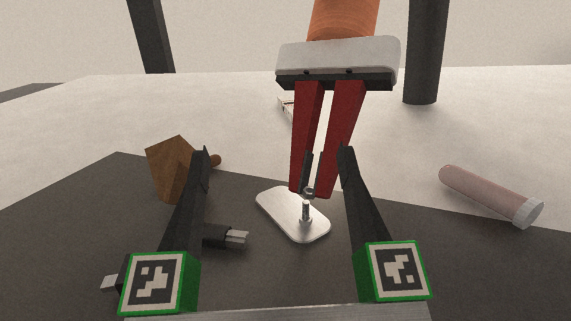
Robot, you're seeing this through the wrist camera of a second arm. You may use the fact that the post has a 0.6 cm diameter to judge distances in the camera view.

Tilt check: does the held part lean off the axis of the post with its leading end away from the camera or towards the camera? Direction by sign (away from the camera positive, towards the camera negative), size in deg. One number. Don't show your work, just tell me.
3
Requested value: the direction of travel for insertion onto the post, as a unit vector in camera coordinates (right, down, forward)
[0.02, 0.87, 0.48]
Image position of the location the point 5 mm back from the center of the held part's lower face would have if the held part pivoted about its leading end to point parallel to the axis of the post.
(309, 190)
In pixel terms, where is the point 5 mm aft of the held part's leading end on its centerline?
(310, 190)
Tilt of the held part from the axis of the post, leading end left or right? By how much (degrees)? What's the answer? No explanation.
7° left
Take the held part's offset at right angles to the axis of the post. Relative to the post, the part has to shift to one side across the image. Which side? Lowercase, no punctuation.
left
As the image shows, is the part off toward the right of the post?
Yes
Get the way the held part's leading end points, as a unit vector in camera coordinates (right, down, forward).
[-0.09, 0.84, 0.53]
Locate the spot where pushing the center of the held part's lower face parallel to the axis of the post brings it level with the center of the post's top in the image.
(309, 202)
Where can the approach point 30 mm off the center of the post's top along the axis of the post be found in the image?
(306, 168)
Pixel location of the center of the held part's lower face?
(309, 195)
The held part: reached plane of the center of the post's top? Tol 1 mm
no
